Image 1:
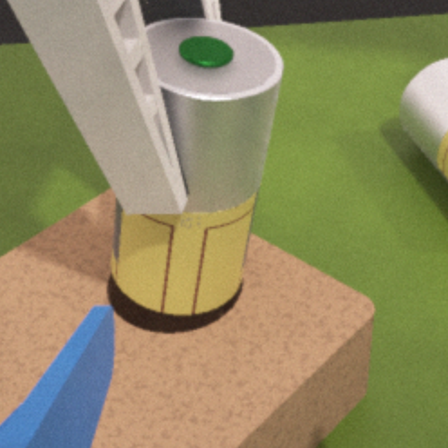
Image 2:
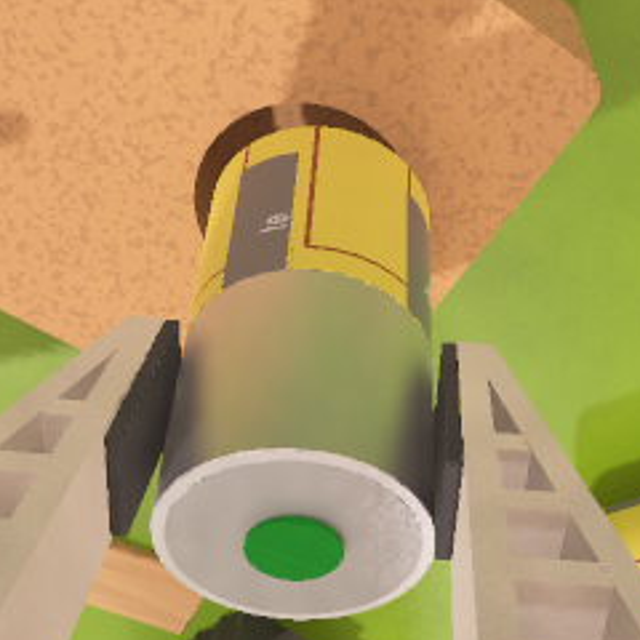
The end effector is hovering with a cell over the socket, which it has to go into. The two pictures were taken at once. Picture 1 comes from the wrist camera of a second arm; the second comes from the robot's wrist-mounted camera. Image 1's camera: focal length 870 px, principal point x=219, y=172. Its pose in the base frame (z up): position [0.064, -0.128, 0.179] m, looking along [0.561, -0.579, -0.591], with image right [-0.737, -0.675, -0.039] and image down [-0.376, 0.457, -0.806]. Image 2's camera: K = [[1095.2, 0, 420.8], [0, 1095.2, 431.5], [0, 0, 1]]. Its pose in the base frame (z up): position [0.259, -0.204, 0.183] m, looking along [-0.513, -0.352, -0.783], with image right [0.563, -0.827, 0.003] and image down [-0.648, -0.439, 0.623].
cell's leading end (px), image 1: x=177, y=267
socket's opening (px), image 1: x=174, y=282
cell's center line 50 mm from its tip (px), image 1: x=199, y=98
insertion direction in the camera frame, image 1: [0.04, 0.81, 0.59]
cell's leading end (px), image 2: x=321, y=219
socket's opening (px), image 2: x=304, y=209
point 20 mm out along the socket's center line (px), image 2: x=293, y=275
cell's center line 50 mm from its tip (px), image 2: x=300, y=471
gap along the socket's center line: 2.9 mm
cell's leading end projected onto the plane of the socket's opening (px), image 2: x=322, y=210
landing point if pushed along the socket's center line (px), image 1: x=177, y=275
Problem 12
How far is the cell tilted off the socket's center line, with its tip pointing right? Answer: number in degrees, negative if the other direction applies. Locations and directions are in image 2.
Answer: -2
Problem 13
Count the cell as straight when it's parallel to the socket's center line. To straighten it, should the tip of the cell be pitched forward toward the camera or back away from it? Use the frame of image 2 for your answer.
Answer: The tip should be pitched back away from the camera.
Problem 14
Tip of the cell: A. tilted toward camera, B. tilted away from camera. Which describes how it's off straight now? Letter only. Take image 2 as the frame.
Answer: A
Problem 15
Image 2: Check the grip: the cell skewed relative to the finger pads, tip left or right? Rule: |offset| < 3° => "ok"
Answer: ok
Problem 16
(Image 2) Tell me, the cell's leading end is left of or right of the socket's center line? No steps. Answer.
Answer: right
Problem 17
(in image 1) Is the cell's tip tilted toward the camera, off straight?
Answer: No.
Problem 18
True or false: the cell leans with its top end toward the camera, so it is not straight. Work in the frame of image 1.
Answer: True
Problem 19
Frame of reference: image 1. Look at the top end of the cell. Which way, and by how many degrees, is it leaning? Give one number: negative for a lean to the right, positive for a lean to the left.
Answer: -9°
